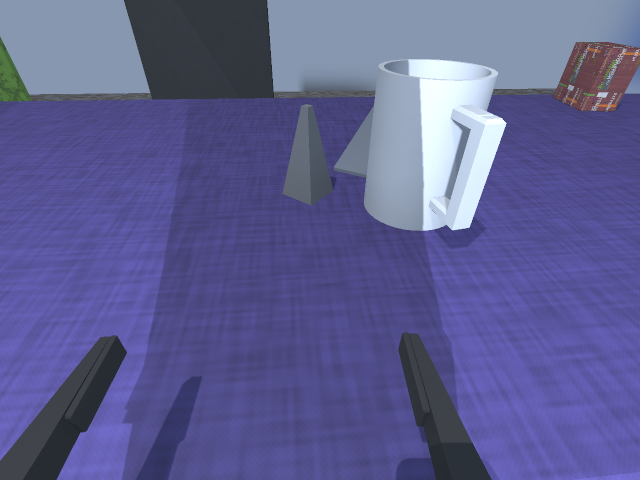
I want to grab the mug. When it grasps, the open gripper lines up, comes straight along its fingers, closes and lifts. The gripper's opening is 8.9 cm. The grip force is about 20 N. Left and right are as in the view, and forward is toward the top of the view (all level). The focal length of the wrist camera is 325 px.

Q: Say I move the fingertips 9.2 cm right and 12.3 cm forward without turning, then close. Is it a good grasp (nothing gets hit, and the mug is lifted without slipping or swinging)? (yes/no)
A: yes

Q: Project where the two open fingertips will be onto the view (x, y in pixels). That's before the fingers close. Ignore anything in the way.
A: [366, 174] and [507, 174]

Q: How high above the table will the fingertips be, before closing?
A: 4.3 cm
